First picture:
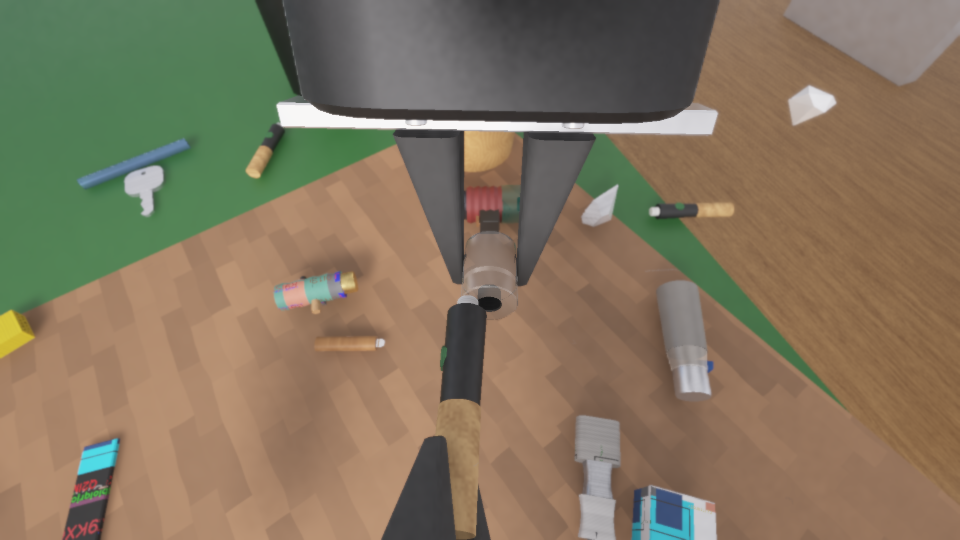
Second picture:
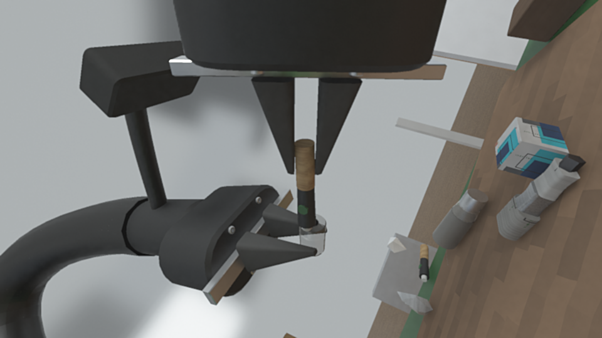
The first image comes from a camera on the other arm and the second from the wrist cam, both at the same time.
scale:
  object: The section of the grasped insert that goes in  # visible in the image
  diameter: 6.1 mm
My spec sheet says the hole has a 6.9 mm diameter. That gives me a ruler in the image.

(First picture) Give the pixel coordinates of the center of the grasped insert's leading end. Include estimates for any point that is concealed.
(468, 301)

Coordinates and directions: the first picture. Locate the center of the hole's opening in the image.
(489, 304)

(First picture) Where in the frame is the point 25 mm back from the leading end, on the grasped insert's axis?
(461, 380)

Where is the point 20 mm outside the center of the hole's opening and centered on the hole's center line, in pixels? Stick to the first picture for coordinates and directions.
(487, 366)

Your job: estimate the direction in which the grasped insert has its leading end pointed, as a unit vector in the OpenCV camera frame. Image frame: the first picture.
[0.04, -0.74, 0.67]

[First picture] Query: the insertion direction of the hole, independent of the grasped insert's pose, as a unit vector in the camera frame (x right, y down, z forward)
[0.04, -0.76, 0.65]

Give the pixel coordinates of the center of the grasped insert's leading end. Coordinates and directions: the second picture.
(306, 227)

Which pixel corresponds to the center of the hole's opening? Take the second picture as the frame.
(312, 222)

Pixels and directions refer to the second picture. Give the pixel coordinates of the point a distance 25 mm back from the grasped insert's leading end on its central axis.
(306, 195)

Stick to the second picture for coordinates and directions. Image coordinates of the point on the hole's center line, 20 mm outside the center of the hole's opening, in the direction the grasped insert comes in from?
(313, 197)

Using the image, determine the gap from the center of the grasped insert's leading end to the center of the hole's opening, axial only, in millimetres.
0

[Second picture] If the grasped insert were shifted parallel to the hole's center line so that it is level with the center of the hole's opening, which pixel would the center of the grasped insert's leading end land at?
(306, 228)

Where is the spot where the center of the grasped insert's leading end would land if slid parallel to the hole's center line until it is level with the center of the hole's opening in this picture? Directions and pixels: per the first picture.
(468, 300)

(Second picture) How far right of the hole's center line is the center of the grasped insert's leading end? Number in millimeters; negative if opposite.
-4

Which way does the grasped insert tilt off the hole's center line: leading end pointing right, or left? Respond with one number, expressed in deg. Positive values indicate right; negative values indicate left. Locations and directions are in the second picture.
1.4

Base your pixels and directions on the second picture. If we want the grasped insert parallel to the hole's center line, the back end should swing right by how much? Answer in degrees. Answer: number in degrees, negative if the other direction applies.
1.4

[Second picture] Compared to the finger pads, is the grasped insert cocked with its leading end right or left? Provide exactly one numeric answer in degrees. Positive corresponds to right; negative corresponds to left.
2.5

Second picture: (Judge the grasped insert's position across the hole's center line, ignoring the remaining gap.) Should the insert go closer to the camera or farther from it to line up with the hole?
Farther
